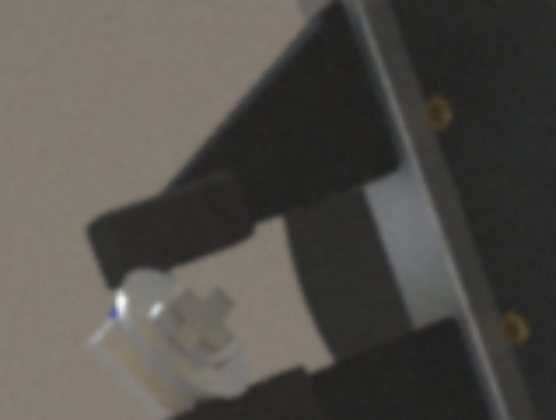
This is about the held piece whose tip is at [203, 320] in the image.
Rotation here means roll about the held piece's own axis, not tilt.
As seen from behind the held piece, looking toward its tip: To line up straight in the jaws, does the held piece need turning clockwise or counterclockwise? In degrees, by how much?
24° counterclockwise
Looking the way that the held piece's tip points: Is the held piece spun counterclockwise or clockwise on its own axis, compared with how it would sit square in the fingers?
clockwise
